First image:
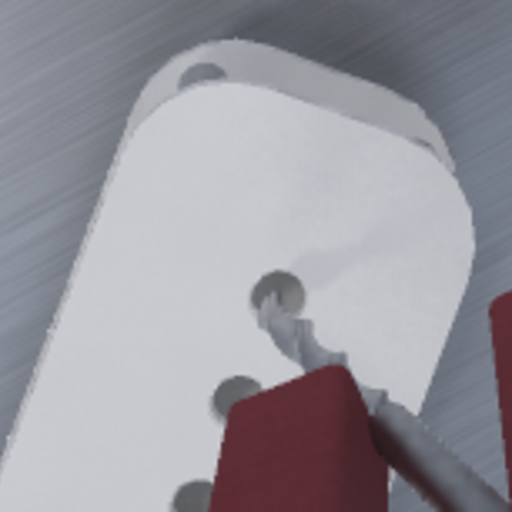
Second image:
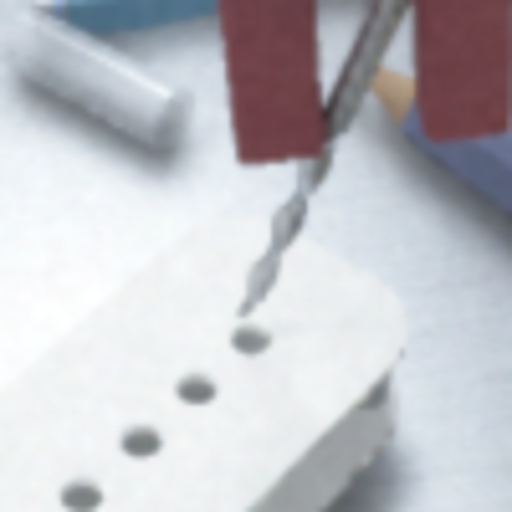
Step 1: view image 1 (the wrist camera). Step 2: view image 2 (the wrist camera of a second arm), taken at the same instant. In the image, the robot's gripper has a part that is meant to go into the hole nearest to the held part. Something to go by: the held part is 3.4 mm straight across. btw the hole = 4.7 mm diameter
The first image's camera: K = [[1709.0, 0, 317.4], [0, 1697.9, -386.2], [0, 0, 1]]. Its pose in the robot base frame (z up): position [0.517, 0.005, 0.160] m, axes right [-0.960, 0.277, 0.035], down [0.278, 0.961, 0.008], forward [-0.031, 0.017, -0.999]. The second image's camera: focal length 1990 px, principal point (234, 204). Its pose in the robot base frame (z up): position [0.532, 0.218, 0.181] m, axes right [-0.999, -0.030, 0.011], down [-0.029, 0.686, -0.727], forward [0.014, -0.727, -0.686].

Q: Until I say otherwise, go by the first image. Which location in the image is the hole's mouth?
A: (278, 300)
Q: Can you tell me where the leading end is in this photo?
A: (269, 309)
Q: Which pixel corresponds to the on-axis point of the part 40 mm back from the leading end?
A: (456, 493)
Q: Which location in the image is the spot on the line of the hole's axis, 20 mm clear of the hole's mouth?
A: (282, 410)
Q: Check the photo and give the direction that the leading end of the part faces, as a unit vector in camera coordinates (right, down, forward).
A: [-0.31, 0.10, 0.94]
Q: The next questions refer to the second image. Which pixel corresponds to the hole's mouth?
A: (250, 337)
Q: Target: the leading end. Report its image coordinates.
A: (246, 309)
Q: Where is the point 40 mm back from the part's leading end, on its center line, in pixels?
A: (372, 41)
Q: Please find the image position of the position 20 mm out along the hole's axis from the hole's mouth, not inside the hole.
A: (254, 210)
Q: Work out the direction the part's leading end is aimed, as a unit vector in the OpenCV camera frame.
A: [-0.31, 0.70, 0.64]
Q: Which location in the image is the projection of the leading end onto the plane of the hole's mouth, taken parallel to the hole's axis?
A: (245, 331)
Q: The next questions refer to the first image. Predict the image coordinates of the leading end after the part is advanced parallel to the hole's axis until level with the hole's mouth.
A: (268, 291)
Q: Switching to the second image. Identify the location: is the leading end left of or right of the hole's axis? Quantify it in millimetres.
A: Left, 0.6 mm
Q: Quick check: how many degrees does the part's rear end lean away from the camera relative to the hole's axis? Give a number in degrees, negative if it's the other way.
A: 1
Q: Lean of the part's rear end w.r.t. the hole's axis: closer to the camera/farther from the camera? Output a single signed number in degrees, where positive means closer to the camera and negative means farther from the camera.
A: -1
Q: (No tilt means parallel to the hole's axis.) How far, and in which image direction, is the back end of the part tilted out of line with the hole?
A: 18° to the right
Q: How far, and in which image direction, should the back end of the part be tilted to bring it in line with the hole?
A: 18° to the left
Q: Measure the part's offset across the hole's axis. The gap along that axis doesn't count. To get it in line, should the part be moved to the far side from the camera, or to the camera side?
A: To the camera side, 1.0 mm.
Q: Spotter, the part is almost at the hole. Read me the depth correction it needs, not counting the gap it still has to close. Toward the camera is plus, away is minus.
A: +1.0 mm
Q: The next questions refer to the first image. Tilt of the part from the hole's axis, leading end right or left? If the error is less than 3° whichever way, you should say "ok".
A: Left
